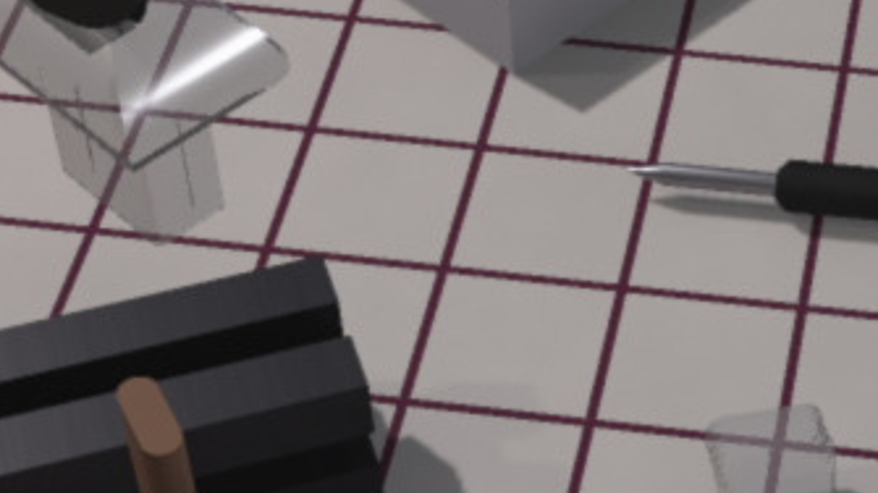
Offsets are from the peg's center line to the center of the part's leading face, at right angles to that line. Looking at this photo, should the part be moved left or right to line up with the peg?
It should be moved left.
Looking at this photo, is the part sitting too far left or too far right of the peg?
It's sitting too far right.
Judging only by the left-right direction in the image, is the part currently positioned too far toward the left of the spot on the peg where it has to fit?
No
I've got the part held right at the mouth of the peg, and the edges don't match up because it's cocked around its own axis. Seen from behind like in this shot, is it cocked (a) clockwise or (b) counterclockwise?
b
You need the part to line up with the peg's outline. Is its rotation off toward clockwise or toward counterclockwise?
It's off toward counterclockwise.
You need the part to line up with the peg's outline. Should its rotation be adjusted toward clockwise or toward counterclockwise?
It should be adjusted toward clockwise.
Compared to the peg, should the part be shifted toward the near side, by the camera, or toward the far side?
Toward the near side, 12.5 mm.
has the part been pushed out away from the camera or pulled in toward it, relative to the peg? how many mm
pushed out away from the camera, 12.5 mm
